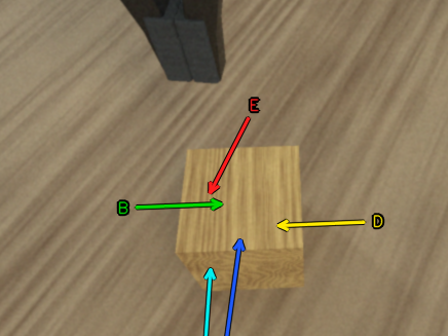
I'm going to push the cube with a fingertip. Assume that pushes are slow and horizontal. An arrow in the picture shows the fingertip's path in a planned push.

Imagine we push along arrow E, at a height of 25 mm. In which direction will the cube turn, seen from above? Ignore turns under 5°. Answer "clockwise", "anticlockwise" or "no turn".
anticlockwise
